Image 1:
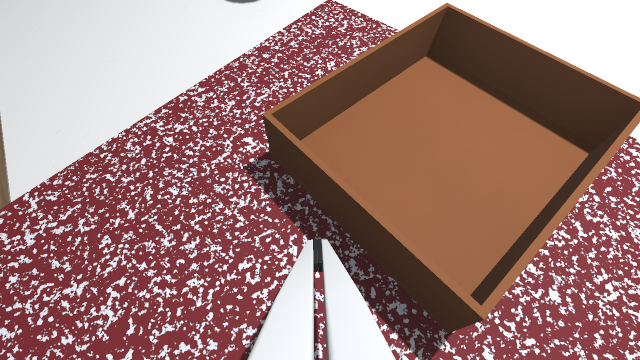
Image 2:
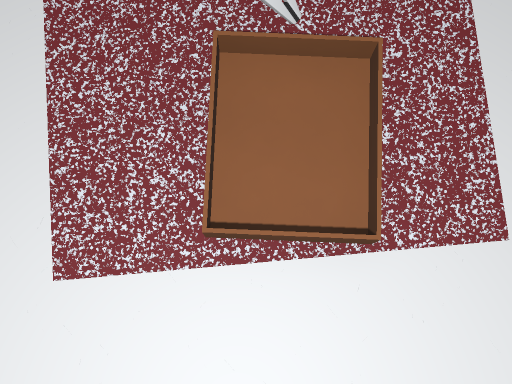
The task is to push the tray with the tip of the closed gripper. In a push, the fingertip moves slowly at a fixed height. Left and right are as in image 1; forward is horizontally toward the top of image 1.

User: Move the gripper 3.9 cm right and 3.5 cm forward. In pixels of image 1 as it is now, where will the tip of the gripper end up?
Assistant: (380, 188)

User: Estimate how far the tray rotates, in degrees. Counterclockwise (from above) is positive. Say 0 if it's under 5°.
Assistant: 0
